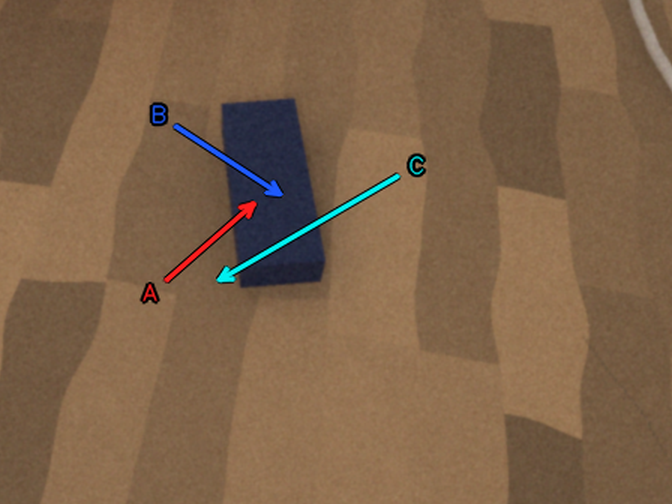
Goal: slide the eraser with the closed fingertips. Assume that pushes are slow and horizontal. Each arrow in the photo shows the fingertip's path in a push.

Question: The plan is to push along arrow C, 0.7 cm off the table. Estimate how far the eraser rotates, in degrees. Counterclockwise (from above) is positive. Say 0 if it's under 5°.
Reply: -45

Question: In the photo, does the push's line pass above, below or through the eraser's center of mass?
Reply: Below it

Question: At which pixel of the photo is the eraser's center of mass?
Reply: (268, 188)

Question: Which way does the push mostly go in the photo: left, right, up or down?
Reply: left

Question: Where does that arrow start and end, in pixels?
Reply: From (397, 176) to (219, 279)
